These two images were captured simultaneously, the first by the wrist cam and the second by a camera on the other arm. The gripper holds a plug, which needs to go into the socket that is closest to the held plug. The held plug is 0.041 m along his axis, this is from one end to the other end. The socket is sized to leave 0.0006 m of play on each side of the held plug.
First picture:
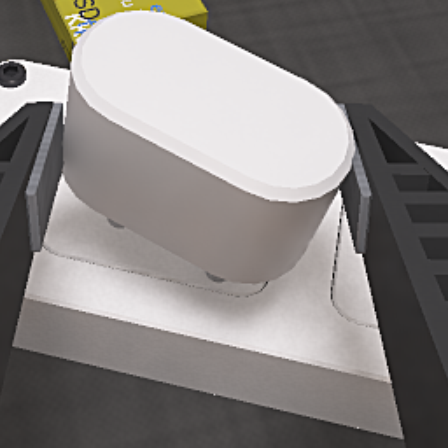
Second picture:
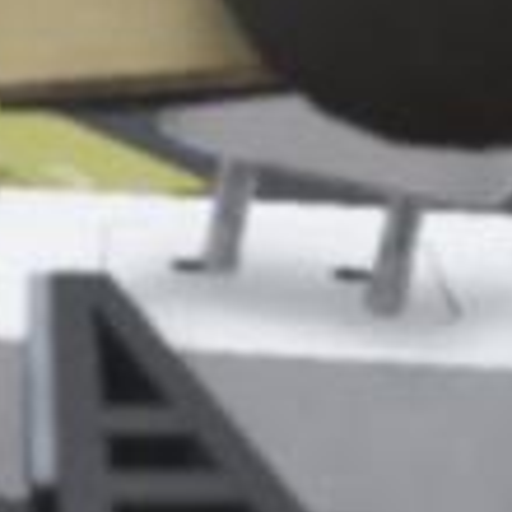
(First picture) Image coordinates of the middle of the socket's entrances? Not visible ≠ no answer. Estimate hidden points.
(168, 198)

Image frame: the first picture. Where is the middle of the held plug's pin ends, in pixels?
(167, 245)

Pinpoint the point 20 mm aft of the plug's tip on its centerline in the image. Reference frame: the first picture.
(187, 180)

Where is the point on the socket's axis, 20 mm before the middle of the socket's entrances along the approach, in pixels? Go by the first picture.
(174, 127)

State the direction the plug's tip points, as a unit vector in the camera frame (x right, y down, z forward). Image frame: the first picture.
[-0.18, 0.63, 0.76]

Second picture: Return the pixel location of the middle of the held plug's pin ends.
(299, 290)

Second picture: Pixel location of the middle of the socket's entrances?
(272, 269)

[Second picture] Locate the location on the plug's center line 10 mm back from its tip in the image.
(317, 207)

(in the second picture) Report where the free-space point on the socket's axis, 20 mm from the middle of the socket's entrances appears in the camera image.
(286, 106)

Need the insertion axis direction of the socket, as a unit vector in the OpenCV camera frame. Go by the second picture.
[-0.04, 0.95, 0.32]

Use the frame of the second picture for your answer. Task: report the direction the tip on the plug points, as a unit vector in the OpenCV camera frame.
[-0.15, 0.93, 0.35]

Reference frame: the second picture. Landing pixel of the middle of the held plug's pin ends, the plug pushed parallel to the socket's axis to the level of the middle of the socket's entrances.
(298, 301)

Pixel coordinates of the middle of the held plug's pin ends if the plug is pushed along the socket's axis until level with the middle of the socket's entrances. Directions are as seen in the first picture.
(167, 249)

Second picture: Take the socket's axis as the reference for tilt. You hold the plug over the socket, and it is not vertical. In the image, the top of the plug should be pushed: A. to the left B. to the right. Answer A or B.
A

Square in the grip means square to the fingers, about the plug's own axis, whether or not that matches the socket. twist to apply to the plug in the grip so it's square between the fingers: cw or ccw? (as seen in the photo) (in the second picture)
ccw

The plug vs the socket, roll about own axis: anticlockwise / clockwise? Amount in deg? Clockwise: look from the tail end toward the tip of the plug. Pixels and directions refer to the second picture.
14° clockwise

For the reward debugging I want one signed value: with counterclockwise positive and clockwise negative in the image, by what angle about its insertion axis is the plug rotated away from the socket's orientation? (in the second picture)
-14°

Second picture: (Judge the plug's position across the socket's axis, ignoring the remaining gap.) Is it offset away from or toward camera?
Toward

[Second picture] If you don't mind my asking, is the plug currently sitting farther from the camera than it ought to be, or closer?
closer

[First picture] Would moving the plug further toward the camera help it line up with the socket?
No

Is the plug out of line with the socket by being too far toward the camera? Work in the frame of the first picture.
Yes

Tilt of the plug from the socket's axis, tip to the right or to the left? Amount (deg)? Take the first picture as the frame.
6° left

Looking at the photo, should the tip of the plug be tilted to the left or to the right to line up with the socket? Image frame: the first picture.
To the right.
